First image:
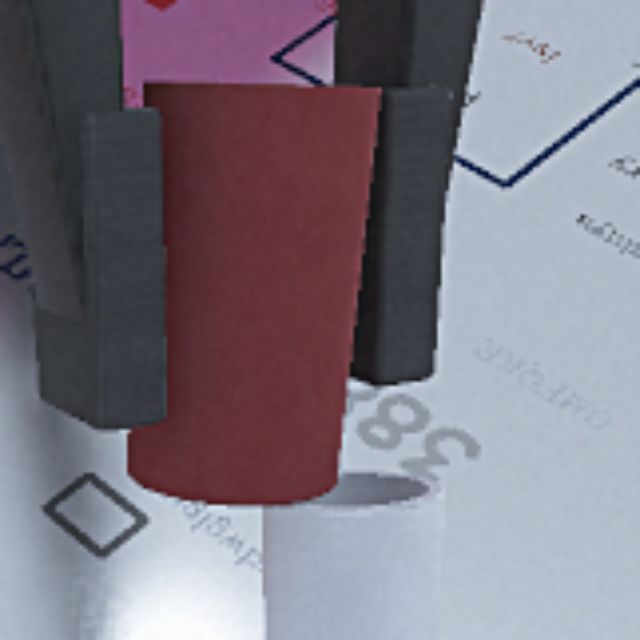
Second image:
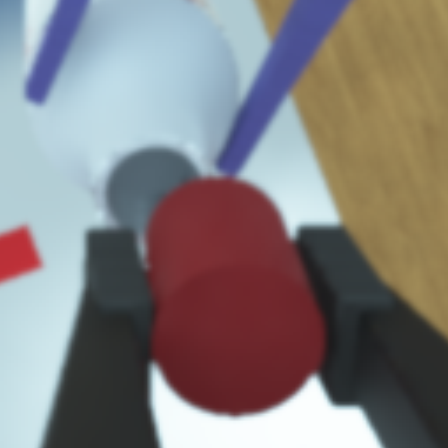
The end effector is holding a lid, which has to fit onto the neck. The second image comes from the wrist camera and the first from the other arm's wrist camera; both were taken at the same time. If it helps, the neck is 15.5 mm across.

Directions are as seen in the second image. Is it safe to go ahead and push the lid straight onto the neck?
No. Tilt the lid's tail end 6° away from the viewer, pivoting on its leading end. Move the lid 0.6 cm to the left and 0.9 cm toward the viewer. Then push it straight on.
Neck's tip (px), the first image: (352, 489)
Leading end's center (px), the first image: (230, 476)
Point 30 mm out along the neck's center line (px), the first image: (356, 110)
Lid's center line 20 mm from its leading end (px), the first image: (249, 238)
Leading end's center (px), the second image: (215, 243)
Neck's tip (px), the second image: (154, 192)
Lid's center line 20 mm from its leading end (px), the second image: (228, 302)
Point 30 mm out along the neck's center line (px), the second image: (177, 302)
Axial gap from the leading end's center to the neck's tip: 0.1 cm
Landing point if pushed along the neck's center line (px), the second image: (214, 239)
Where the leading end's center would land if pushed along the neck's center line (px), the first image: (231, 489)
